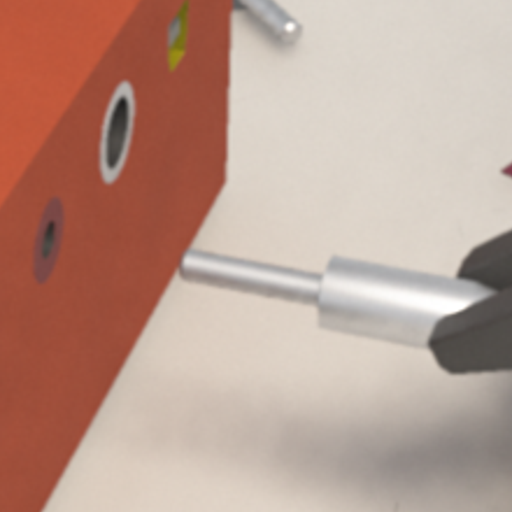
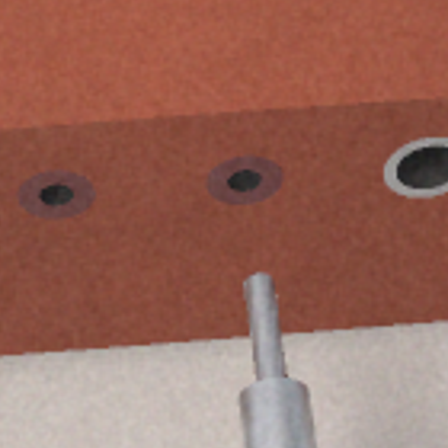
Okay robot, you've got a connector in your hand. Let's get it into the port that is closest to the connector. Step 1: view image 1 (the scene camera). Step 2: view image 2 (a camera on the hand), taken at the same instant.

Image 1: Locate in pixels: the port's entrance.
(48, 240)

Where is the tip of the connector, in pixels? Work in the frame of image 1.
(182, 263)

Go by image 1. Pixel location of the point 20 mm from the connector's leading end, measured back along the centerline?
(343, 295)

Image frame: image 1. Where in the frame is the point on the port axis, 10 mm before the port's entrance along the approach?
(127, 255)

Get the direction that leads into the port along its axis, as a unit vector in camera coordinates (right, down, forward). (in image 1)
[-0.96, -0.19, 0.18]

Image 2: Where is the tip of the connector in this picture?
(258, 278)

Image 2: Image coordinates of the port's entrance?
(244, 180)

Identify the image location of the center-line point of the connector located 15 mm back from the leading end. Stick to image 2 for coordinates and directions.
(271, 375)

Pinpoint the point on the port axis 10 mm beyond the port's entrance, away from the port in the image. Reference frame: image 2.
(252, 238)

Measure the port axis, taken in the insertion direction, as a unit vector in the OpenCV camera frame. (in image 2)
[-0.06, -0.82, 0.57]

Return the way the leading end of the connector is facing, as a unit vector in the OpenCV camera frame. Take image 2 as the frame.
[-0.06, -0.82, 0.57]

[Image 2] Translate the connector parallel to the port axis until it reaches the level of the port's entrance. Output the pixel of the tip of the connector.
(244, 179)

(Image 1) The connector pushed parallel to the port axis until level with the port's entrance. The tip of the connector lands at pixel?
(48, 237)

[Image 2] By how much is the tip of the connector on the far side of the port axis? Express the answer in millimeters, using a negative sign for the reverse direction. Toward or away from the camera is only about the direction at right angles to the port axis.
0

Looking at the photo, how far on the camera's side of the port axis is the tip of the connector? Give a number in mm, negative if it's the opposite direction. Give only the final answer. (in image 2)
0
